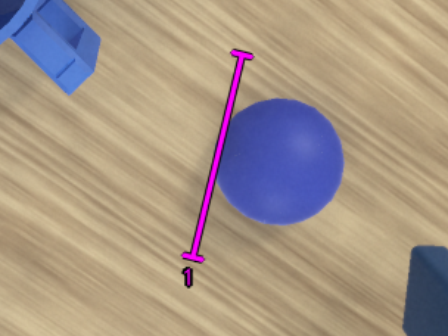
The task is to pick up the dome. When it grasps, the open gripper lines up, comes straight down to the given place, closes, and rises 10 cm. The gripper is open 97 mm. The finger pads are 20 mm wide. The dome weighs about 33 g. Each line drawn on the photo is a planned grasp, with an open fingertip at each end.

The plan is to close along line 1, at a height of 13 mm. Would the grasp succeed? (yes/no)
no
